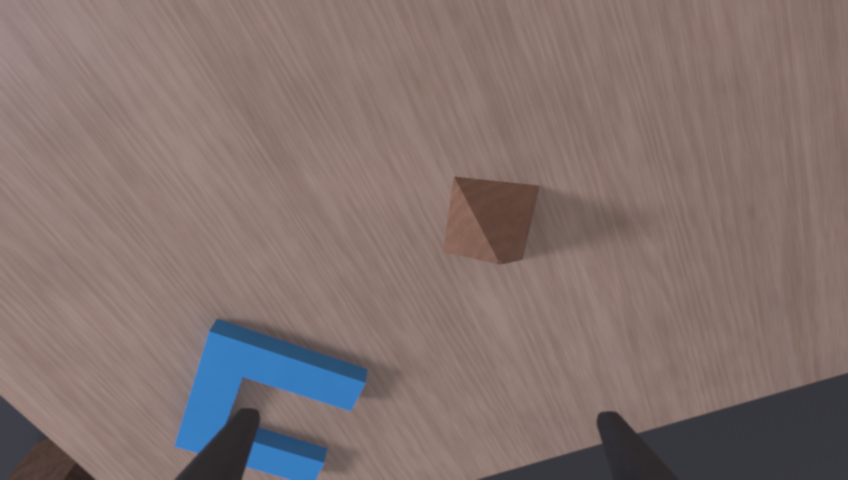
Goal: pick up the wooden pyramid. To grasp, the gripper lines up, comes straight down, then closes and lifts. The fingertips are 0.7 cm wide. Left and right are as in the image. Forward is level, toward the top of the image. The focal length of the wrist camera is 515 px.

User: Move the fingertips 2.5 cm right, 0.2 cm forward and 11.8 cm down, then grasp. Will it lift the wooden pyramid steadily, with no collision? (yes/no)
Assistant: no
